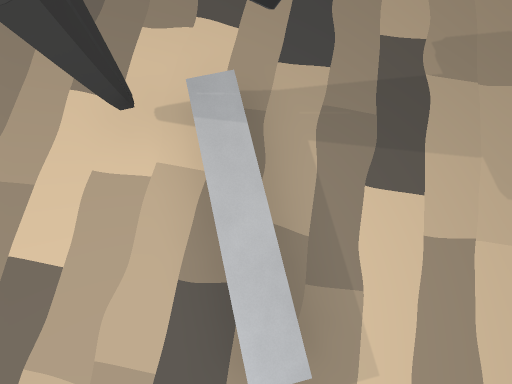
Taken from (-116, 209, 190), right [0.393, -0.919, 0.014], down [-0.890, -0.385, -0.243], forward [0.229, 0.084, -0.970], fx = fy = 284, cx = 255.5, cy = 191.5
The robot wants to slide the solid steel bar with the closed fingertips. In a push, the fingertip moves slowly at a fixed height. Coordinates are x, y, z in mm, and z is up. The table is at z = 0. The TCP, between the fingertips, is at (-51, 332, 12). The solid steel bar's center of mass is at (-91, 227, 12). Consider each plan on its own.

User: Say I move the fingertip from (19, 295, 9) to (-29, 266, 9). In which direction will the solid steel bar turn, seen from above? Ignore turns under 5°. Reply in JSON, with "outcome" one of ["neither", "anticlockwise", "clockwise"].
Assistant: {"outcome": "neither"}

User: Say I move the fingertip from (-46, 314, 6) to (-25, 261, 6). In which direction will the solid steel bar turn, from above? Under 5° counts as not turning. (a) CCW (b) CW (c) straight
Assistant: b

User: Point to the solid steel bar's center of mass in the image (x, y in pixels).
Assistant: (241, 213)

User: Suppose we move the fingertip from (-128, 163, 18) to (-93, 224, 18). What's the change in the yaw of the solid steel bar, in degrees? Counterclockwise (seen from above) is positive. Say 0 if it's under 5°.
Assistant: -8

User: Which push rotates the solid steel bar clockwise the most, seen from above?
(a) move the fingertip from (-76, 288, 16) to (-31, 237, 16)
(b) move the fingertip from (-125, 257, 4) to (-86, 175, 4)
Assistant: (a)

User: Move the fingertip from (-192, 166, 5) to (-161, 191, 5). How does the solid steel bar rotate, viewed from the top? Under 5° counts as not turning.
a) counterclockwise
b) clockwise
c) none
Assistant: c

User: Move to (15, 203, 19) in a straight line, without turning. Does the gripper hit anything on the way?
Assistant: Yes

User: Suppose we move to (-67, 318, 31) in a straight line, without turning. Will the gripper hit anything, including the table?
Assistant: No.

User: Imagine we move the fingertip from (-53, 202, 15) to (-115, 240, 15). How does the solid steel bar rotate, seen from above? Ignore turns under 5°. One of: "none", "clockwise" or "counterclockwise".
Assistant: none

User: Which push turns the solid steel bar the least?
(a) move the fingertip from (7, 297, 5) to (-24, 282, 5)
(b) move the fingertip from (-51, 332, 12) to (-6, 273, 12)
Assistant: (a)
